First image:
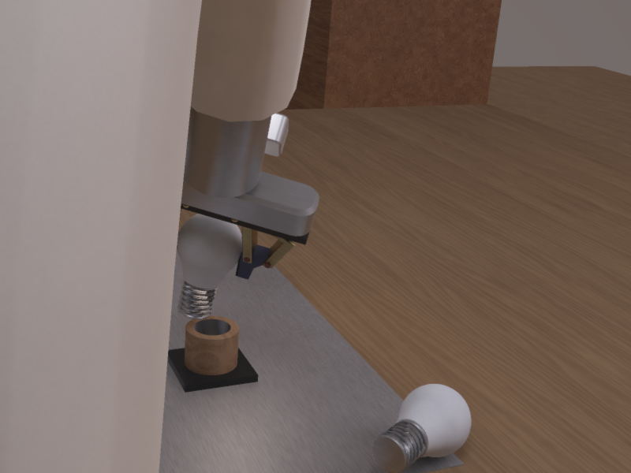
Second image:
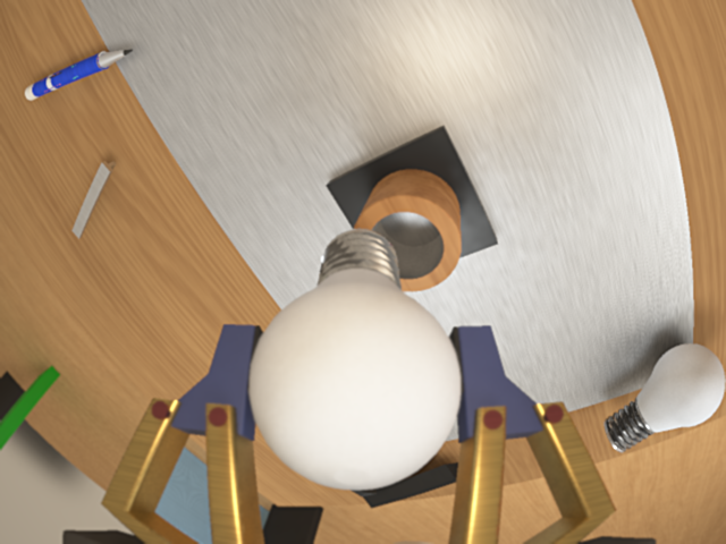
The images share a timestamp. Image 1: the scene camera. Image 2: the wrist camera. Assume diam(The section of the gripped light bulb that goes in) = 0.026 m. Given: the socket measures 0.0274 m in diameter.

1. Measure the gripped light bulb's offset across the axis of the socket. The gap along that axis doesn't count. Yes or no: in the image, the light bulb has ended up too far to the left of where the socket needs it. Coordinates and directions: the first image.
Yes
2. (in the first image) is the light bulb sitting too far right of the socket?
no
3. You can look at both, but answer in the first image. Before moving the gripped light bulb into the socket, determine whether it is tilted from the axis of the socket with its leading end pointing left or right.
left
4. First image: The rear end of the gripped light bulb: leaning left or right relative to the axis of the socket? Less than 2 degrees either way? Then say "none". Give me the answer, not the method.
right
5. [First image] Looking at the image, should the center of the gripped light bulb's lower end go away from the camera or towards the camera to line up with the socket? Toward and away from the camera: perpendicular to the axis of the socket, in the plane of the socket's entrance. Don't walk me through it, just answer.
towards
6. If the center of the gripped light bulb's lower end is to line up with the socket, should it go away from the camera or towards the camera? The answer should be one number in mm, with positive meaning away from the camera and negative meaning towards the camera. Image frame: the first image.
-2.4
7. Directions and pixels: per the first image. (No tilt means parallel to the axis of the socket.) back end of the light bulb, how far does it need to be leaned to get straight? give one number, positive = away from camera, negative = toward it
+1.6°
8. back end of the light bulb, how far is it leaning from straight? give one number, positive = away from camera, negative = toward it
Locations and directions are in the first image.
-1.6°
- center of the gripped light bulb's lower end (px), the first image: (193, 311)
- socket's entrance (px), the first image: (212, 327)
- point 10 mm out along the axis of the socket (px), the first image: (212, 314)
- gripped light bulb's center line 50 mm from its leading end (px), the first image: (208, 251)
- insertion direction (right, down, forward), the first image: [-0.07, 0.94, 0.35]
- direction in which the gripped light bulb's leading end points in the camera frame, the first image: [-0.26, 0.90, 0.34]
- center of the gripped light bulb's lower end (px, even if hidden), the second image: (359, 260)
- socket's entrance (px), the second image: (405, 247)
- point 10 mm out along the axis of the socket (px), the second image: (402, 261)
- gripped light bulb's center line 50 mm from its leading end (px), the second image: (355, 368)
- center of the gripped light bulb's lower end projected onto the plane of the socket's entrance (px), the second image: (366, 245)
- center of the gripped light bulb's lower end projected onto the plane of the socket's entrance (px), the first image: (193, 325)
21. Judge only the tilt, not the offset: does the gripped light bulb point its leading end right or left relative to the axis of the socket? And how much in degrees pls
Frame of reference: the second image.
left, 10.2 degrees
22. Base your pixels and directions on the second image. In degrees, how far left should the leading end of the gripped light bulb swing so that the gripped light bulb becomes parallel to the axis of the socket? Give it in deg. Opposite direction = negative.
-10.2
